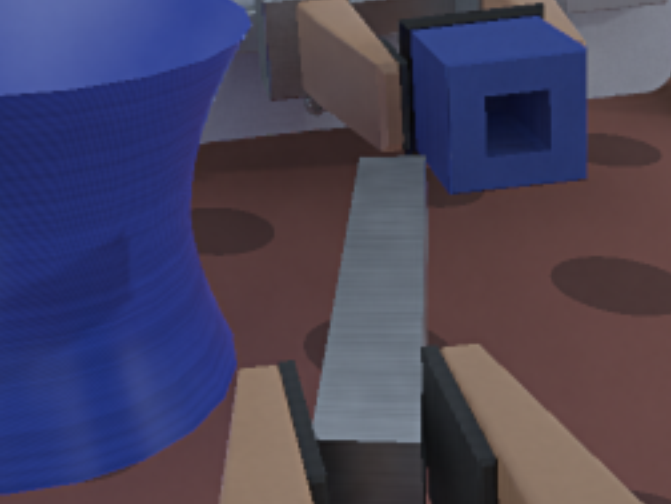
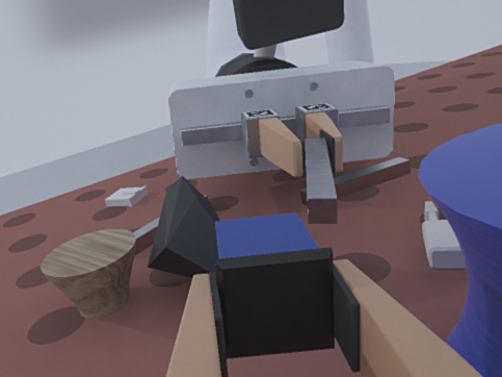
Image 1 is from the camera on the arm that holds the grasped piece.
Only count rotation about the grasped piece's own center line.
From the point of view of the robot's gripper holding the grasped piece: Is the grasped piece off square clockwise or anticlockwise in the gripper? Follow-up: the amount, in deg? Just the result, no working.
0°

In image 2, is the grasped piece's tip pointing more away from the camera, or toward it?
Toward
